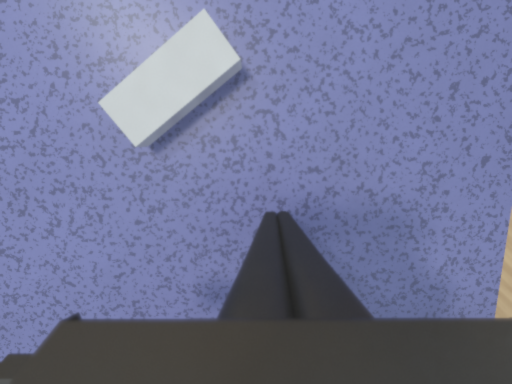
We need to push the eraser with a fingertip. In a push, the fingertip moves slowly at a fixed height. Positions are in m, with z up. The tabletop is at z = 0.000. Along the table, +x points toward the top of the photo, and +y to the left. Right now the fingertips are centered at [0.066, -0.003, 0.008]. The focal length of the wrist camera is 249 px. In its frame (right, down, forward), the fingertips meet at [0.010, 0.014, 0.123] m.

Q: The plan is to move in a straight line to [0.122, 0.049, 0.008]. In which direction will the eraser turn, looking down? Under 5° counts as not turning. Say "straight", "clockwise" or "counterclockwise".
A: clockwise

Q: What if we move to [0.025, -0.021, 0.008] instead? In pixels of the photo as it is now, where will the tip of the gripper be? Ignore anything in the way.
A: [310, 294]

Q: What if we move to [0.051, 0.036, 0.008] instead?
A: [200, 248]
